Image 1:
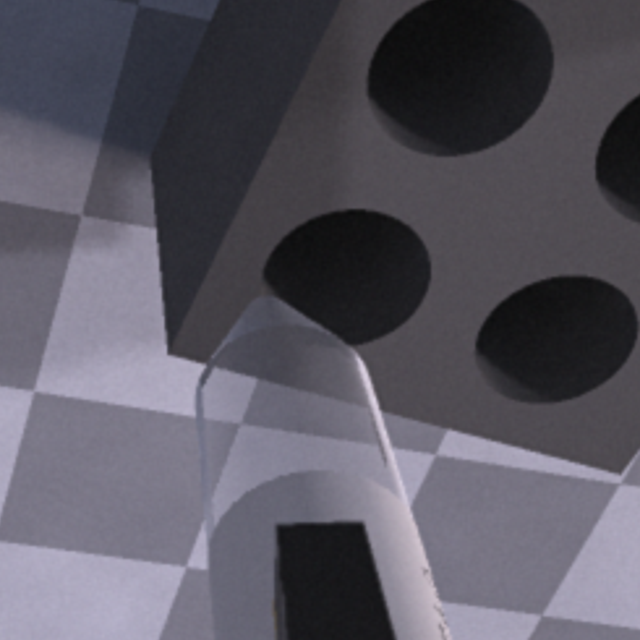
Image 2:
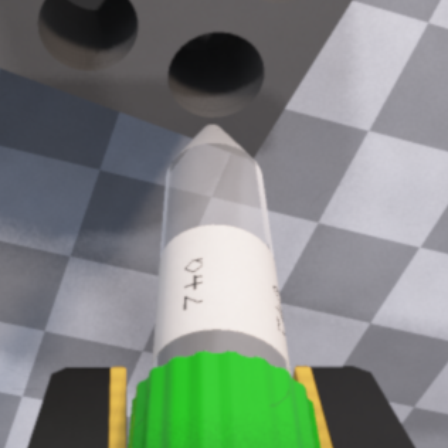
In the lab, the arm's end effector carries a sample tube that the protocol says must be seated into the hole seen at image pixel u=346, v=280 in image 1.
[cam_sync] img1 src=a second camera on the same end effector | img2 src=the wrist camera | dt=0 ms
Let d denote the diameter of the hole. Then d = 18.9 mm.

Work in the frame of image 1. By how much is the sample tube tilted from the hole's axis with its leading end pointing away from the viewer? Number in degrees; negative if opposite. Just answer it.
6

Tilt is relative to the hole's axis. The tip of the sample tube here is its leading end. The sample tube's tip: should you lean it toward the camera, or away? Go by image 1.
toward

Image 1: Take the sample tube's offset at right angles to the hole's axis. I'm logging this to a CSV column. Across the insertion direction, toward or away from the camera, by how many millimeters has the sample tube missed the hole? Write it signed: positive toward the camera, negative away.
3.0

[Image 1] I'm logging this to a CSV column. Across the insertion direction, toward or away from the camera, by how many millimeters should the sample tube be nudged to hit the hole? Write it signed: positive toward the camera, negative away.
-3.0

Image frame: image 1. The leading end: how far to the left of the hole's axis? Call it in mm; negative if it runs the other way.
9.2
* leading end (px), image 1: x=265, y=312
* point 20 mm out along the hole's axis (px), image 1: x=385, y=406
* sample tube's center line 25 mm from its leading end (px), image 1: x=296, y=470
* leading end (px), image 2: x=212, y=133
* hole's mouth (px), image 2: x=215, y=76
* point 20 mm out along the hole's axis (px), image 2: x=231, y=131
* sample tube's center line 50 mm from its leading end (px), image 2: x=219, y=358
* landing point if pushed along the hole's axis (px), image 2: x=208, y=118
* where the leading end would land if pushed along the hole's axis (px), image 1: x=259, y=279

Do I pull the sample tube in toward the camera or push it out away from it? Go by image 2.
Pull it in toward the camera, 9.1 mm.

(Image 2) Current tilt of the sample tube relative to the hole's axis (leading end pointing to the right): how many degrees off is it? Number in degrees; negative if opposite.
6

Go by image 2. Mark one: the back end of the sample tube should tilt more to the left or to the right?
right
